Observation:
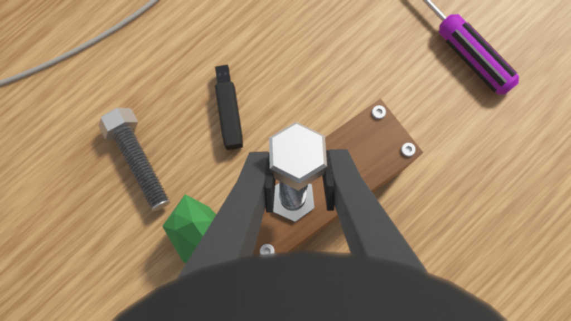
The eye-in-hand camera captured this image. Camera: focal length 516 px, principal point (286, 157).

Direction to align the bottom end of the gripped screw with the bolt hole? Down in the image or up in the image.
Up
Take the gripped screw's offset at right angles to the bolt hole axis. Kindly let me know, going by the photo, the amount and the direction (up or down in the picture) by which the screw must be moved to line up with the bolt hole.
Up, 2 mm
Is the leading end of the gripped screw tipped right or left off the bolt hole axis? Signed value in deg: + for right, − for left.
-2
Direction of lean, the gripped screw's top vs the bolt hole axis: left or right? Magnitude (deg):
Right, 2 deg
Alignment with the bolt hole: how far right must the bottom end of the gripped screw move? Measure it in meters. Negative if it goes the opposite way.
0.000
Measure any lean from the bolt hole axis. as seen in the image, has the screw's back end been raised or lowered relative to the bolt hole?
it's been raised.
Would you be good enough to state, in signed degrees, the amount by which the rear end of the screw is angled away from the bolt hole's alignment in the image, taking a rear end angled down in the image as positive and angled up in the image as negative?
-6°
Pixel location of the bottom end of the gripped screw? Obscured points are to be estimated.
(292, 195)
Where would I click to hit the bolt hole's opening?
(292, 198)
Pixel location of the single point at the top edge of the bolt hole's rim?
(292, 185)
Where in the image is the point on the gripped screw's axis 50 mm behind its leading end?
(296, 161)
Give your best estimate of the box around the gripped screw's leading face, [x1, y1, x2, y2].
[279, 183, 305, 208]
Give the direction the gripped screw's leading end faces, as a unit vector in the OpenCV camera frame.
[-0.02, 0.31, 0.95]
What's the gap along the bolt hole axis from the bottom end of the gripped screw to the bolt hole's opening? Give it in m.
Can't tell exactly when looking along the axis: probably 0.010 to 0.036 m. A side view would help.
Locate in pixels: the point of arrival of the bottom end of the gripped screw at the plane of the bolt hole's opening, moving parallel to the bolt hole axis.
(292, 201)
